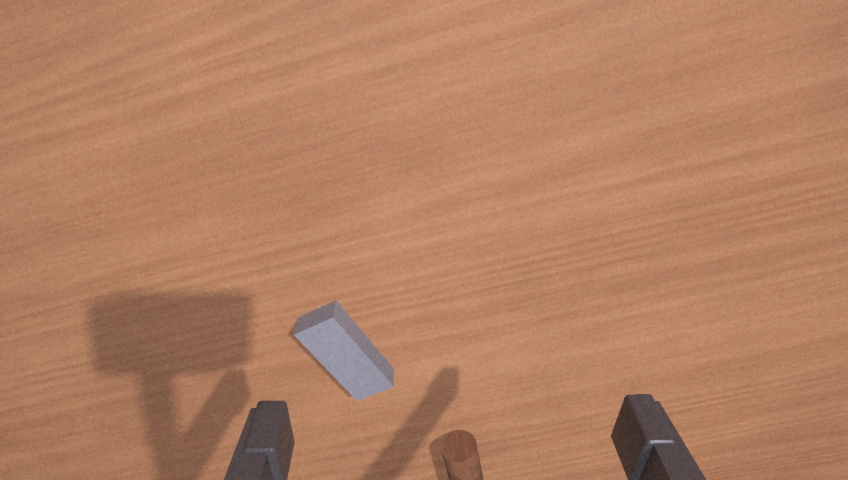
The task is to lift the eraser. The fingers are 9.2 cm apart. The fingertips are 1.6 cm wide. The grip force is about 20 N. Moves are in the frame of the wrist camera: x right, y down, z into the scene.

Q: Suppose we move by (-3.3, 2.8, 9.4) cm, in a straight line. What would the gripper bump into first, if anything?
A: Nothing

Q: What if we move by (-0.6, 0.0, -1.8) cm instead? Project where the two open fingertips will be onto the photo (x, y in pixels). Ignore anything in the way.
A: (248, 449) and (622, 441)

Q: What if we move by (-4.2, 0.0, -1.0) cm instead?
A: (117, 437) and (472, 430)

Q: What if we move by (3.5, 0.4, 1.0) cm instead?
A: (417, 422) and (719, 416)

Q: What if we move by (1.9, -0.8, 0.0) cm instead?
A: (360, 393) and (684, 387)
